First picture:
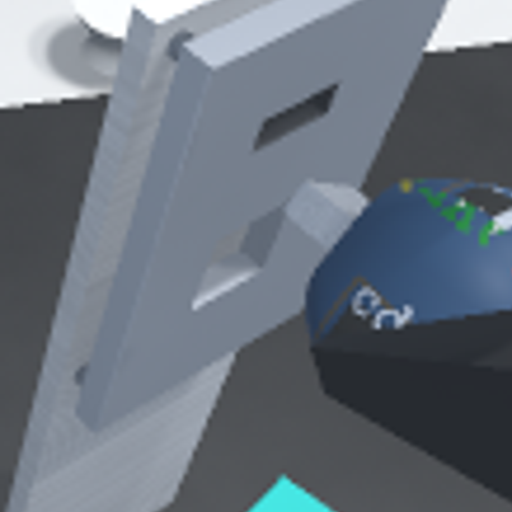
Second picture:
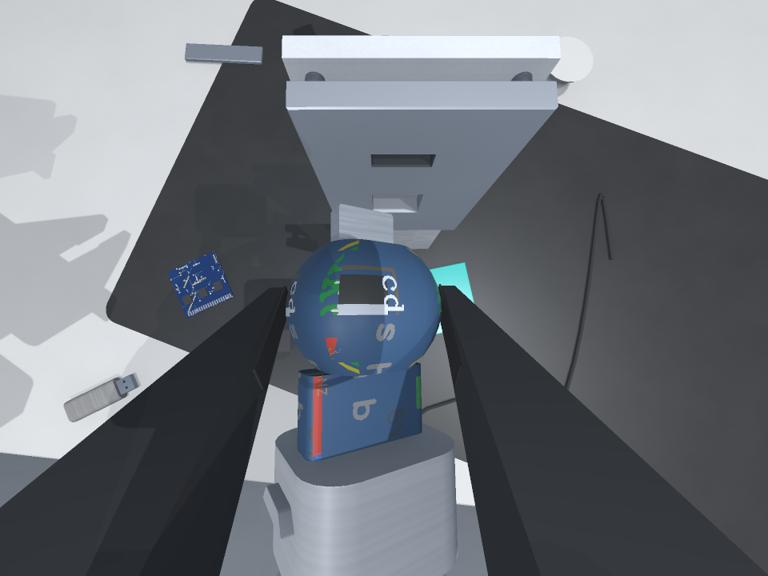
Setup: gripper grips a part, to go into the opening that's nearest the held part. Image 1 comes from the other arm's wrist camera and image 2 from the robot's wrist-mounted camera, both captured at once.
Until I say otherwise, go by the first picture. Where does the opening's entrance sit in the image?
(295, 117)
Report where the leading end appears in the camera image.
(316, 197)
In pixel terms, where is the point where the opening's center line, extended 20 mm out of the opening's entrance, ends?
(381, 184)
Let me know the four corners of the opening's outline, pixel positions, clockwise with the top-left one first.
(264, 122), (338, 84), (325, 113), (253, 151)
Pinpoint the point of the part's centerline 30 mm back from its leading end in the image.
(456, 311)
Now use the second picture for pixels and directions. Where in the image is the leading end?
(362, 212)
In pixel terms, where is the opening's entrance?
(402, 161)
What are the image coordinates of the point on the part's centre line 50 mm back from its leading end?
(363, 380)
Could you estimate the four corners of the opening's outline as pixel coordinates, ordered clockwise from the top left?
(372, 155), (434, 155), (430, 166), (373, 166)
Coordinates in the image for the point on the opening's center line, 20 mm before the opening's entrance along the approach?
(403, 223)
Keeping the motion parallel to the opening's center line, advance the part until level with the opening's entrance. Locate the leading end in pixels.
(362, 160)
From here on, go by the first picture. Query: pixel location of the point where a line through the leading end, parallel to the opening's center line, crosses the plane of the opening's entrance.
(246, 141)
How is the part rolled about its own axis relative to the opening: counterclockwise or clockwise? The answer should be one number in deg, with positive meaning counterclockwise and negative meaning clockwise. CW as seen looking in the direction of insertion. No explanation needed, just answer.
-31
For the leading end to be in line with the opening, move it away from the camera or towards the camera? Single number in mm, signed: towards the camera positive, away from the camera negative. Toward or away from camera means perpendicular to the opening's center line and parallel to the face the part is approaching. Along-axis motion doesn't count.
-10
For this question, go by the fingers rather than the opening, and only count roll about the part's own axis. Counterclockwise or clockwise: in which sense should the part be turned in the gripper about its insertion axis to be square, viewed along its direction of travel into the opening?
Counterclockwise
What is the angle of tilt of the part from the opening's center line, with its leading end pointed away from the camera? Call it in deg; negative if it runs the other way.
0
